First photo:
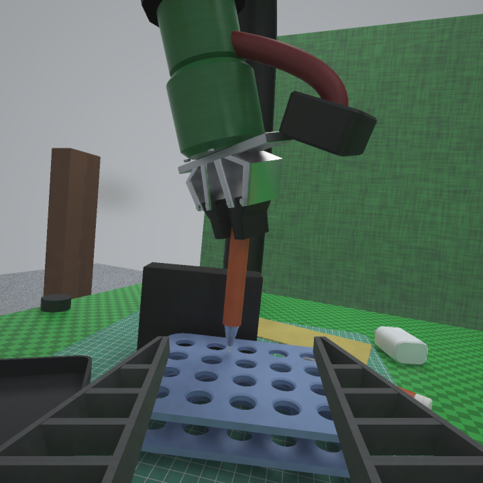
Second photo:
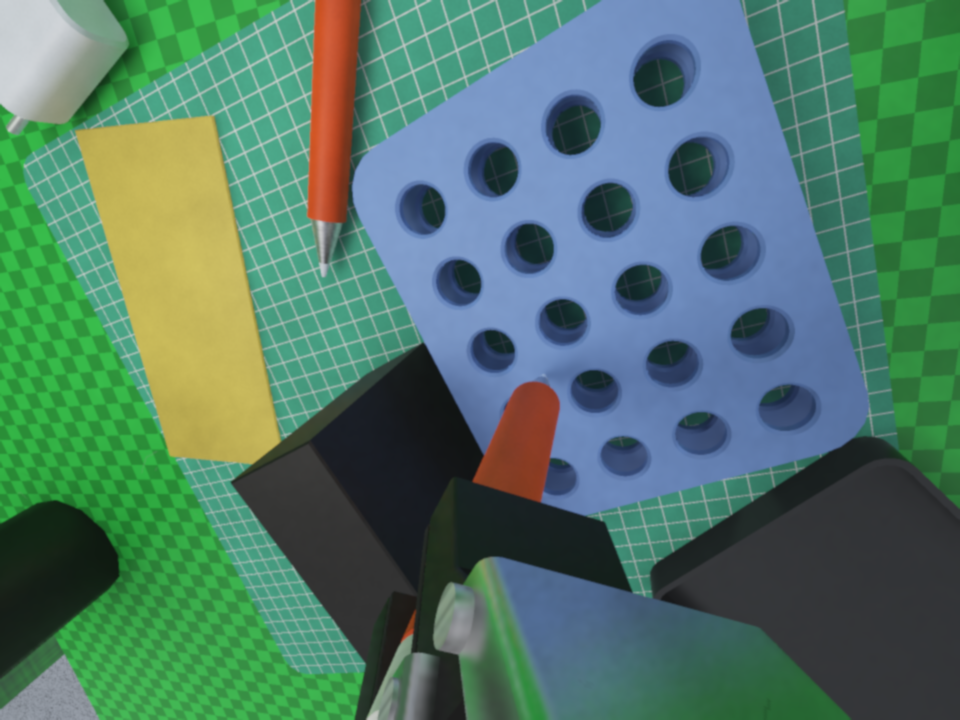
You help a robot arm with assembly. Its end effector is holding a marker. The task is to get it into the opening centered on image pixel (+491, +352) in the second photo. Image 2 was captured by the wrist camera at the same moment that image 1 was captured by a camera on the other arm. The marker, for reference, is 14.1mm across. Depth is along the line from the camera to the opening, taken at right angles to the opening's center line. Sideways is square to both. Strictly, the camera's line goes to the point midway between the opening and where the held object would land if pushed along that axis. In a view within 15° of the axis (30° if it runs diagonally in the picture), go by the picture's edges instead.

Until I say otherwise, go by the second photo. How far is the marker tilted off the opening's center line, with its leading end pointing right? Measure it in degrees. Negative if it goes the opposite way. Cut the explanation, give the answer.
0.0

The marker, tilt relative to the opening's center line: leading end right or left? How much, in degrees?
0.0°
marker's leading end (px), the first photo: [229, 352]
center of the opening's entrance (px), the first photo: [246, 349]
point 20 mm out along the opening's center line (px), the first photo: [249, 324]
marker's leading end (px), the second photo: [543, 376]
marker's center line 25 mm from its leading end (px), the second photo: [533, 408]
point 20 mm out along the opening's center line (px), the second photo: [477, 374]
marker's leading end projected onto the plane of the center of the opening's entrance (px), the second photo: [544, 375]
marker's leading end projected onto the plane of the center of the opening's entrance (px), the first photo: [228, 353]
